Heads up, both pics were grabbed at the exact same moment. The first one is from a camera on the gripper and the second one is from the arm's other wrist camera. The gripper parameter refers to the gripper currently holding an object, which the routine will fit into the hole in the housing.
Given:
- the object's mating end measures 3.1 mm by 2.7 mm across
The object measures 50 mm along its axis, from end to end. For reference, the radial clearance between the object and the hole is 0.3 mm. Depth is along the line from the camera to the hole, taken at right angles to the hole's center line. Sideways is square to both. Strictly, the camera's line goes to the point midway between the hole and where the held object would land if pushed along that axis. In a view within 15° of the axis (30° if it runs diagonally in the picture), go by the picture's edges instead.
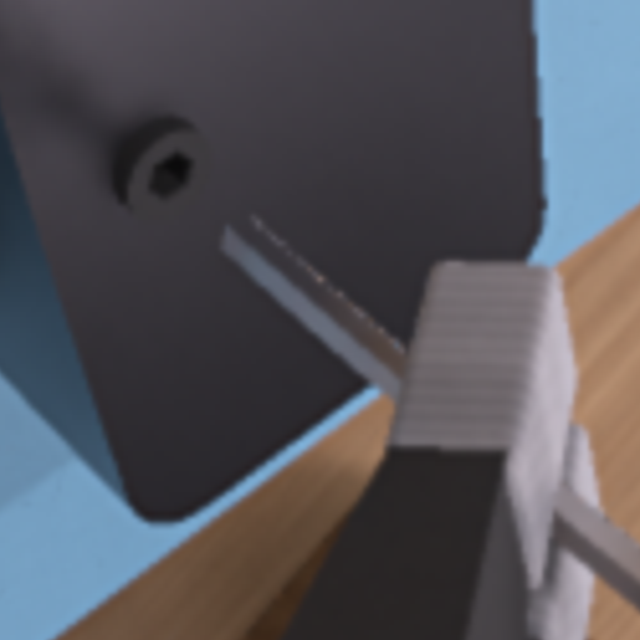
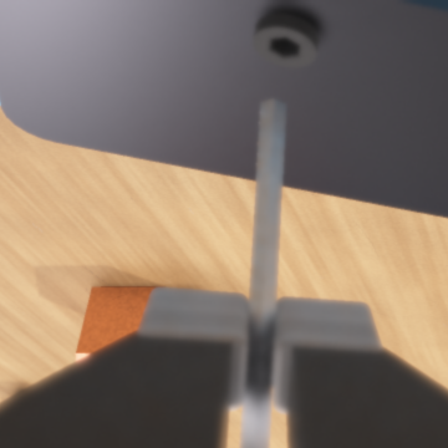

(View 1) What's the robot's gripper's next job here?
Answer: Swing the object's rear end 7.7° to the far side, pivoting on its leading end. Then guide it straight in.
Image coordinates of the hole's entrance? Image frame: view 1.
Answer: (171, 176)
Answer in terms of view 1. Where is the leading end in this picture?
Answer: (239, 234)
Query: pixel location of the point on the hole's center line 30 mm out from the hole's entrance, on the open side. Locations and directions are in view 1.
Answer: (468, 431)
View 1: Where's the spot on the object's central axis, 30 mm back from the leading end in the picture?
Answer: (526, 484)
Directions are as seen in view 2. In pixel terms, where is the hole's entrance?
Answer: (284, 48)
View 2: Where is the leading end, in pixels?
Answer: (273, 106)
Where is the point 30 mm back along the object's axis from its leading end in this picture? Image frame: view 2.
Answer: (259, 358)
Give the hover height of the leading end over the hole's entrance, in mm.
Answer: 8 mm
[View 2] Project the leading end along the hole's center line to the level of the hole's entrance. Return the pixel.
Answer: (284, 48)
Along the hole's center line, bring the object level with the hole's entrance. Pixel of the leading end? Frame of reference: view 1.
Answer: (172, 176)
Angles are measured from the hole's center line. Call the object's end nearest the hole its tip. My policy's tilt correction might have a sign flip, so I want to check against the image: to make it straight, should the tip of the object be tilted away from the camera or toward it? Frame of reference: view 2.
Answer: The tip should be tilted toward the camera.
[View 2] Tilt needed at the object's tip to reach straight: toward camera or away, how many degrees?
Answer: Toward, 4.2°
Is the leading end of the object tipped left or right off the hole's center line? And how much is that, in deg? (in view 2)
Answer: left, 6.4°
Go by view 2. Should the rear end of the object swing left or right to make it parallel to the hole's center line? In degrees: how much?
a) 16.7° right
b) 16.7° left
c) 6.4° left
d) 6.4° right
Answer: c
